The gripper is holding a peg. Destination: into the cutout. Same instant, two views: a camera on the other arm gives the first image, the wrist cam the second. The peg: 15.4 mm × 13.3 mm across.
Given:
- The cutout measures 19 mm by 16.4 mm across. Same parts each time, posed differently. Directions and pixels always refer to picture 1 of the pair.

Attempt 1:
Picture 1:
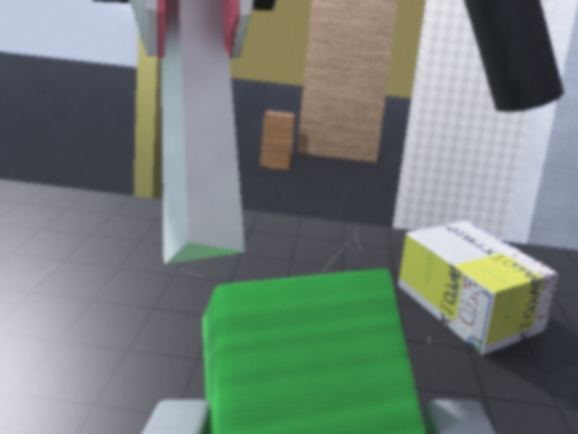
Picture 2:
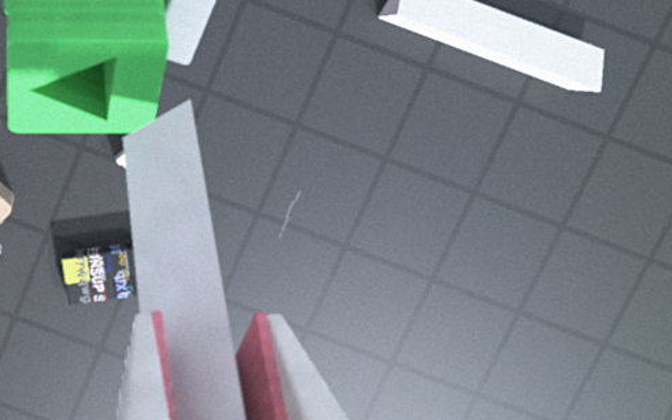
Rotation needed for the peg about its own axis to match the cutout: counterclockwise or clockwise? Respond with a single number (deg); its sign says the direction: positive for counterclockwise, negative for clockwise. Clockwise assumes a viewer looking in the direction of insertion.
-13

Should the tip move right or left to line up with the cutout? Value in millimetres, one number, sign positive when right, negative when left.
15.8

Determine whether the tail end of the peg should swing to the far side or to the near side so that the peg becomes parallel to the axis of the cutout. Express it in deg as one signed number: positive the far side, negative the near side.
3
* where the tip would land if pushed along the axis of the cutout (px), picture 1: (201, 305)
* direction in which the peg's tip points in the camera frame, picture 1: [0.14, 0.88, -0.45]
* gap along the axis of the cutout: 9.3 mm

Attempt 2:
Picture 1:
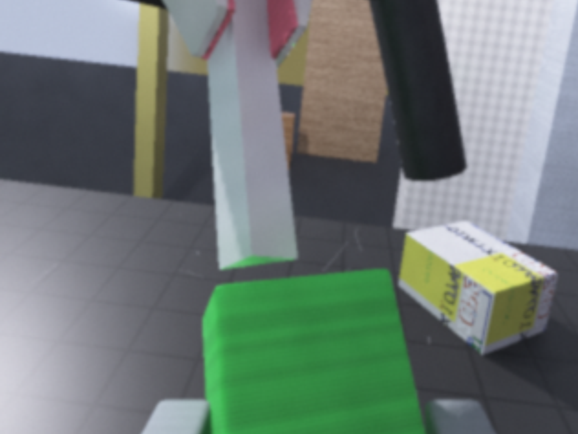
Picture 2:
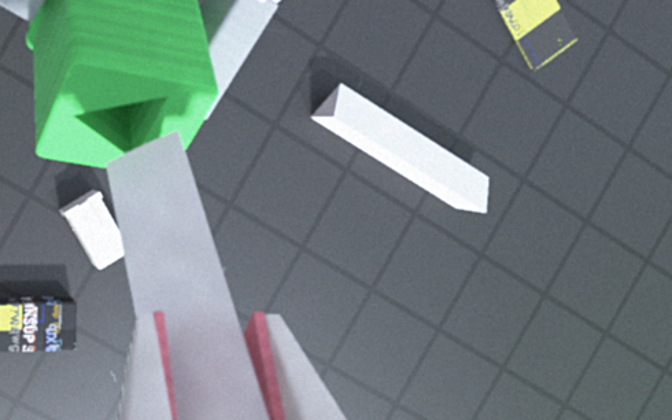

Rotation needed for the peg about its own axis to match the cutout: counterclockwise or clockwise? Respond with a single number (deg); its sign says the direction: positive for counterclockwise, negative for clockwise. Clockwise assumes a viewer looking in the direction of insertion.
-15

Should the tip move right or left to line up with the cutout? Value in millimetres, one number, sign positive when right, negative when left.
5.6

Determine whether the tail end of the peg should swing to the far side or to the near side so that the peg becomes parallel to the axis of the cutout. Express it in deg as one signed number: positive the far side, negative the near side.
8
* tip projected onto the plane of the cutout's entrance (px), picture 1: (260, 300)
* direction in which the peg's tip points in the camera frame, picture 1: [0.13, 0.92, -0.38]
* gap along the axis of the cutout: 7.0 mm

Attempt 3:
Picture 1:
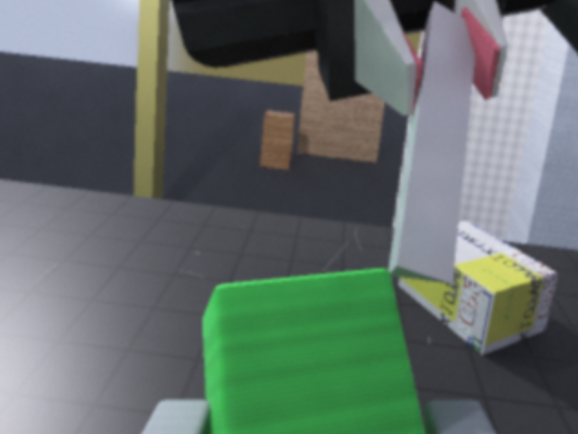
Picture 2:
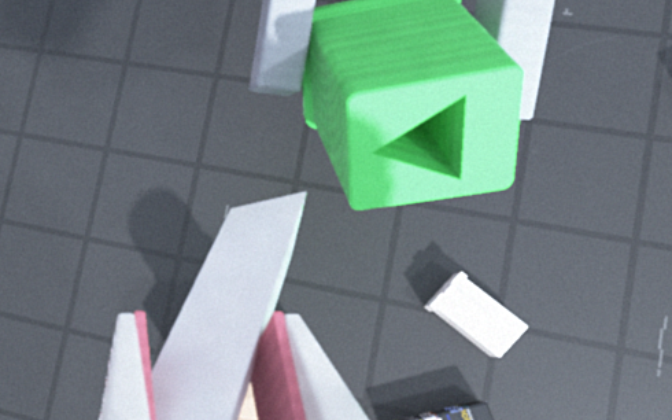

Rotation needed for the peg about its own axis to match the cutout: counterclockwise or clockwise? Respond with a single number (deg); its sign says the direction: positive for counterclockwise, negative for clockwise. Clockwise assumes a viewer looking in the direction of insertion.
15

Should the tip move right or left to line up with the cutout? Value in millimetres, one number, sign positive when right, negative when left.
-24.4

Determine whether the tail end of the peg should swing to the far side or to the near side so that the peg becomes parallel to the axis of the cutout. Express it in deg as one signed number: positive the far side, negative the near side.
3
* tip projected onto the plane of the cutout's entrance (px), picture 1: (415, 290)
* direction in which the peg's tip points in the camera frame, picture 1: [-0.21, 0.89, -0.42]
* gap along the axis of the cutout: 3.3 mm

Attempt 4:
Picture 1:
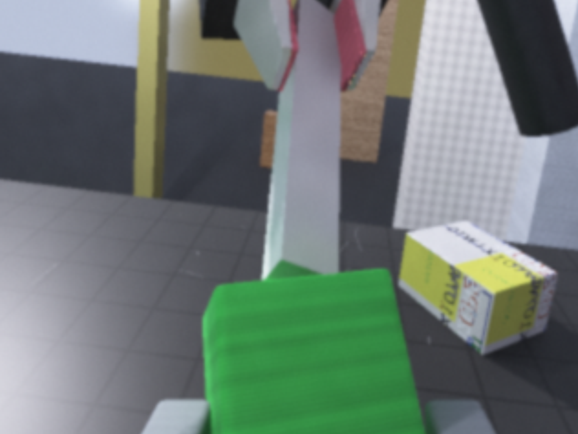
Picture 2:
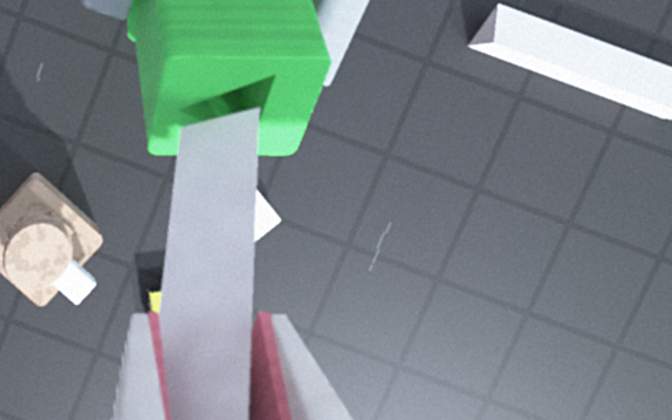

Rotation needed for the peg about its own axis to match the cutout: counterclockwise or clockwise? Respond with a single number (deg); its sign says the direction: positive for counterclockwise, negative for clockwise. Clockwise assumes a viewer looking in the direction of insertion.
-3

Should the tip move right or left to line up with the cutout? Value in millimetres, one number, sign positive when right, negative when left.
-1.1

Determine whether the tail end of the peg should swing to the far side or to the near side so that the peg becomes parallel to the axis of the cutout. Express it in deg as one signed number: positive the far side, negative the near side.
-3
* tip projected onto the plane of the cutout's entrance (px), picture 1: (296, 296)
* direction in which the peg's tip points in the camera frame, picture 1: [-0.03, 0.83, -0.55]
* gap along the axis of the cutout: 4.2 mm

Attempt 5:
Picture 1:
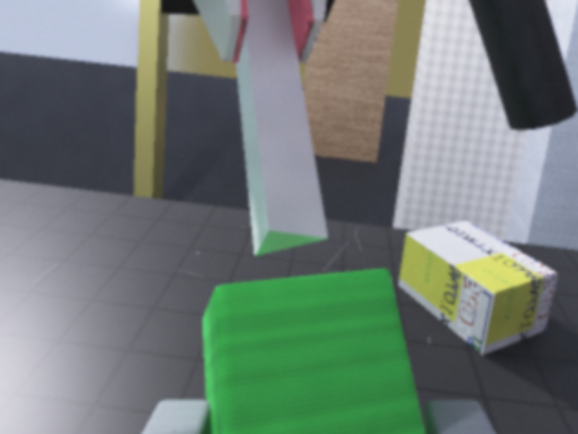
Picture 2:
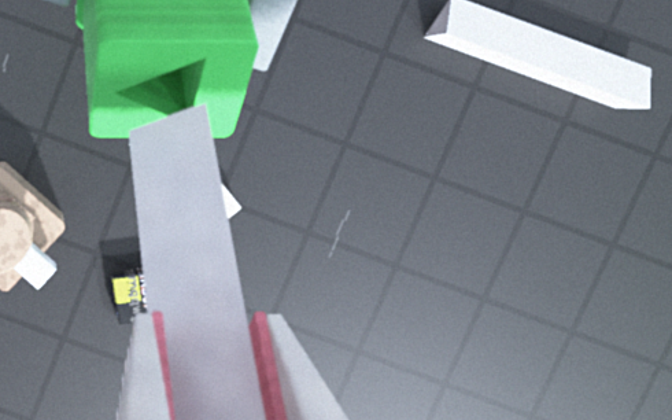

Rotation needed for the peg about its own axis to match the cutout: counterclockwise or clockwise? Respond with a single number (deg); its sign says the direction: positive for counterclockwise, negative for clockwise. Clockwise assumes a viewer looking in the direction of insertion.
0

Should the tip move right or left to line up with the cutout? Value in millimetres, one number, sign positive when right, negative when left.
0.0

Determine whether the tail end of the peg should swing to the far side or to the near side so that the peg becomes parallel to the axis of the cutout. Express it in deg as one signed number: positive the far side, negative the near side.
0
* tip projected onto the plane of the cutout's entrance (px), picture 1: (290, 294)
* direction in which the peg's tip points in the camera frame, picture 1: [0.16, 0.85, -0.50]
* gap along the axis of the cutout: 9.9 mm
